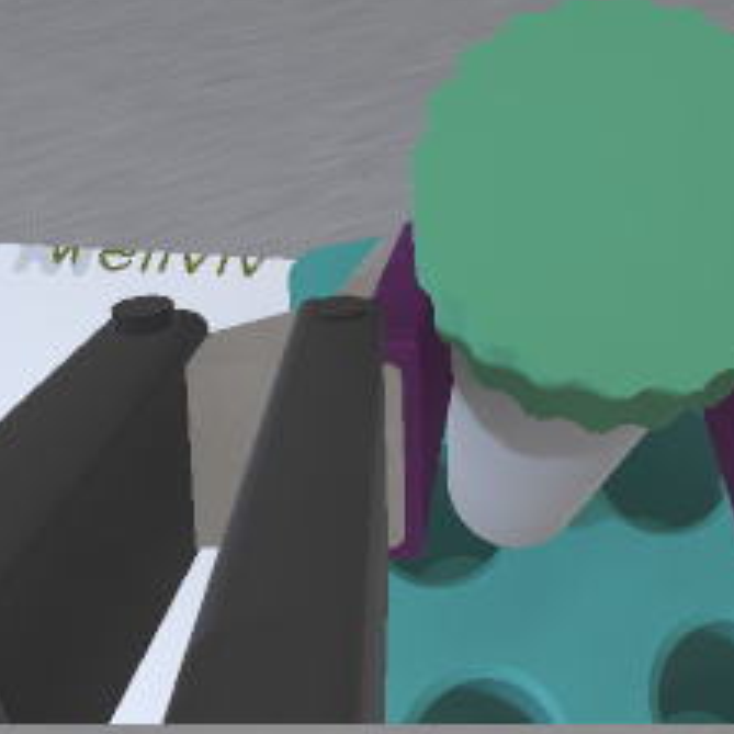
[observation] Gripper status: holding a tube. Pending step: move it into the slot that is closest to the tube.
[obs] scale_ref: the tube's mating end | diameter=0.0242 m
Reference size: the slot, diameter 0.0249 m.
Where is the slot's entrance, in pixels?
[442, 505]
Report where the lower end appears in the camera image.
[516, 473]
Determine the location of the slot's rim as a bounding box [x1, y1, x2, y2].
[372, 440, 511, 576]
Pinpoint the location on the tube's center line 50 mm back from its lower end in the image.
[538, 415]
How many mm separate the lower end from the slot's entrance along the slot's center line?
9.1 mm
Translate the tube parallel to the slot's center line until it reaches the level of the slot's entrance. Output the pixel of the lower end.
[517, 494]
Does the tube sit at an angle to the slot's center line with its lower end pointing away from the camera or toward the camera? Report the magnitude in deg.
Away, 16 degrees
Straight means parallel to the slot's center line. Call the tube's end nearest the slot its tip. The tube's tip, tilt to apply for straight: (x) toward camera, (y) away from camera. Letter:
x
